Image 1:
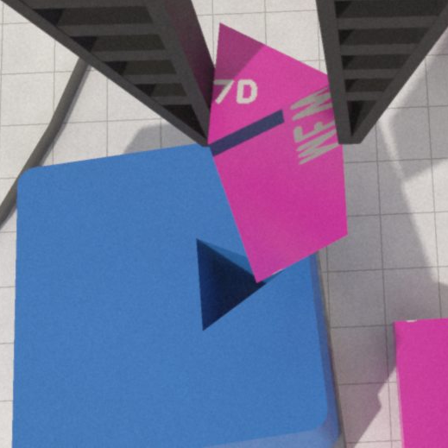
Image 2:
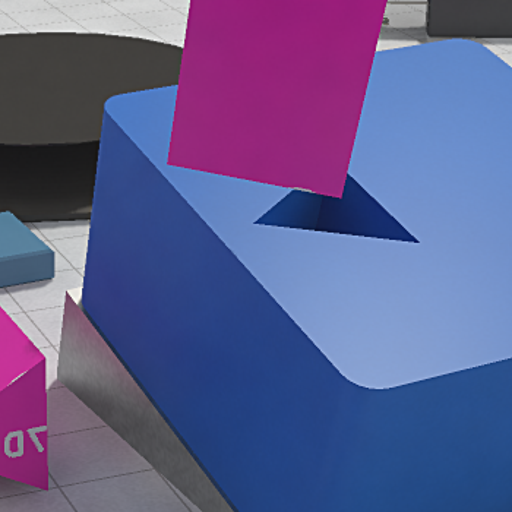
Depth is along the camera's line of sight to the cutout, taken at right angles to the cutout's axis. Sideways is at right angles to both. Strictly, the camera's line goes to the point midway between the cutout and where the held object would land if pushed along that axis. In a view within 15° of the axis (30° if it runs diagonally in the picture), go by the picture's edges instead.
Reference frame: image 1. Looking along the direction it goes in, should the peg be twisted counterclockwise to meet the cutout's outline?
Yes.

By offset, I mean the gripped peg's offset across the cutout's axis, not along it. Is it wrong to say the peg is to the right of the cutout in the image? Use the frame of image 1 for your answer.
No

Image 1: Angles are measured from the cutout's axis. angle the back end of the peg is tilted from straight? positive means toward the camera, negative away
-2°

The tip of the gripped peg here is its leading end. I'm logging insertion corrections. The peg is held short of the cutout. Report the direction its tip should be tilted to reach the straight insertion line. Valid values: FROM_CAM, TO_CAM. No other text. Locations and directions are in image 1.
FROM_CAM

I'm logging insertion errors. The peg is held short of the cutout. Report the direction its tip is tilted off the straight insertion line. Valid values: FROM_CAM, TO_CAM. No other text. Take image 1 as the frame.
TO_CAM

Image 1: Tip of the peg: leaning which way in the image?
Left

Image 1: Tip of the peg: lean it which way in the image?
Right

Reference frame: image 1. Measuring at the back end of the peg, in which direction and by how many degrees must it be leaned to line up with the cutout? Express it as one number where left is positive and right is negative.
+3°
